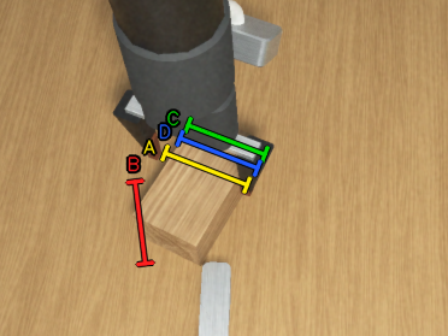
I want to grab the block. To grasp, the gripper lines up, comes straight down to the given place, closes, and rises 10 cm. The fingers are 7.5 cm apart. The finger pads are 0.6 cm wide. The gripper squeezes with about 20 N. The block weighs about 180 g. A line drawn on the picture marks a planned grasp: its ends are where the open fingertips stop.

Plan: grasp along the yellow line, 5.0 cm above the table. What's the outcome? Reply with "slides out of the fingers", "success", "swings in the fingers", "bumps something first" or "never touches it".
never touches it
